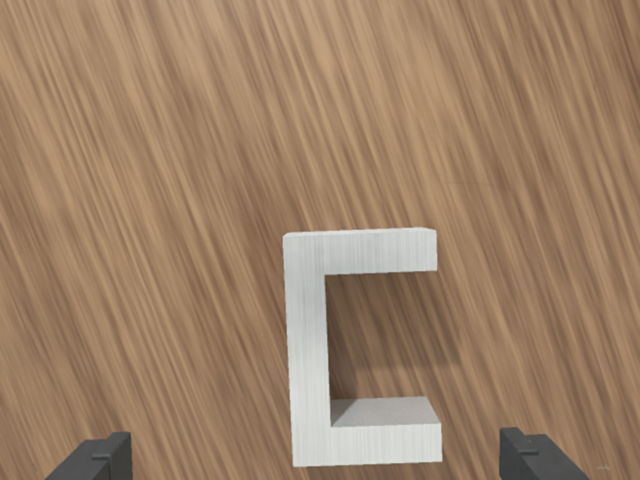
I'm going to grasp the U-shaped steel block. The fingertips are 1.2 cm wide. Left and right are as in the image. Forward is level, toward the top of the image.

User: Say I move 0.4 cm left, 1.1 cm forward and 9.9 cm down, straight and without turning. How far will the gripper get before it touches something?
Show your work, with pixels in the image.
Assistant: Path of the gripper's tip: (315, 453) to (310, 332)
Height above the table: 7.4 cm to -2.5 cm
After 7.6 cm, a finger hits the table at (178, 338).
Answer: About 7.6 cm

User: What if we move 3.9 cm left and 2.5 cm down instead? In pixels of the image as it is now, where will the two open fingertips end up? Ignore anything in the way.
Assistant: (50, 419) and (361, 415)

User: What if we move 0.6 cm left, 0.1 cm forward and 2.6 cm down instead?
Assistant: (144, 414) and (456, 410)
